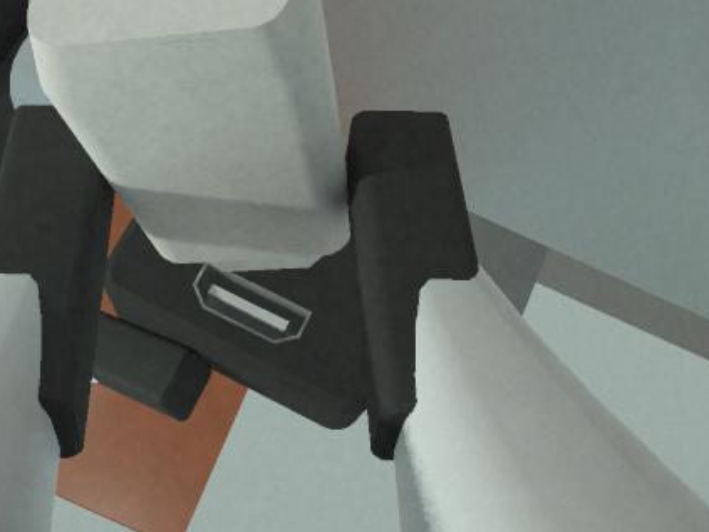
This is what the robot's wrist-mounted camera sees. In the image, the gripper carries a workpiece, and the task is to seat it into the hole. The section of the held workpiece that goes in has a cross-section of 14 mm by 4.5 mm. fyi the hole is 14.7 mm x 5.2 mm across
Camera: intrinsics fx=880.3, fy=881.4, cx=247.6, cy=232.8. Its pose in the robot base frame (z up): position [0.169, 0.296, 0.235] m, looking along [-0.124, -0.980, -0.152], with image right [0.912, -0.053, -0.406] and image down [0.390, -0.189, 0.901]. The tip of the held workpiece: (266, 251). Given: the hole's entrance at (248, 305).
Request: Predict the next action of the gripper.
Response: Tilt the workpiece's back end 11° right, pivoting on its tip. Twist it 27° clockwise, as seen from its back end. Move the workpiece 2 mm left and 2 mm toward the camera. Then slide it straight in.
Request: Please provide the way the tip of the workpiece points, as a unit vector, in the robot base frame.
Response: [0.19, -0.97, 0.14]
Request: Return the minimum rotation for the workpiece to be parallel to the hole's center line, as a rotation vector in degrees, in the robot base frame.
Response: [-2, -2, -11]
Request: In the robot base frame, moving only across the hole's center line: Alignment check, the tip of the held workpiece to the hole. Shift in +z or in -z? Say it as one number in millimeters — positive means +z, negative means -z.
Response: +2
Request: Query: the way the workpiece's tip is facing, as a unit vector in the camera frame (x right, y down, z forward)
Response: [0.17, 0.38, 0.91]
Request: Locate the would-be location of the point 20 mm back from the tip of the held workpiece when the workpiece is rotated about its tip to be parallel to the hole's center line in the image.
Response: (274, 181)
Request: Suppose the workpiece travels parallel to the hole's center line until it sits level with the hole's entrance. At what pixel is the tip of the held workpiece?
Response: (261, 291)
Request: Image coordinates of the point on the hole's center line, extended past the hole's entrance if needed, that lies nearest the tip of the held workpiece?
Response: (251, 267)
